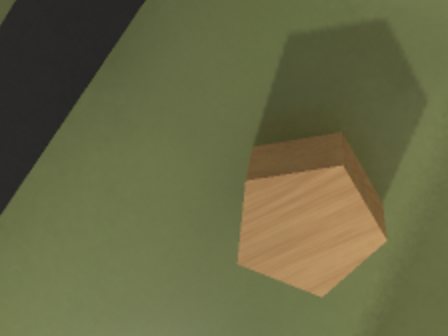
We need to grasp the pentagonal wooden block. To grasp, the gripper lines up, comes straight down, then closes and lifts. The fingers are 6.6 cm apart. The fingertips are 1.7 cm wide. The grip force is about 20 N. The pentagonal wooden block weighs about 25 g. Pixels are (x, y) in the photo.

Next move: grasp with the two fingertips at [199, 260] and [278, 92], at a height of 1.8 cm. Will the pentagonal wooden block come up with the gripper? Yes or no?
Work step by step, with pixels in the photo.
Way in: clear.
The fingers overlap it by 0.8 cm from their tips.
They meet a corner or a slope.
That's too steep for friction to hold.
Answer: No
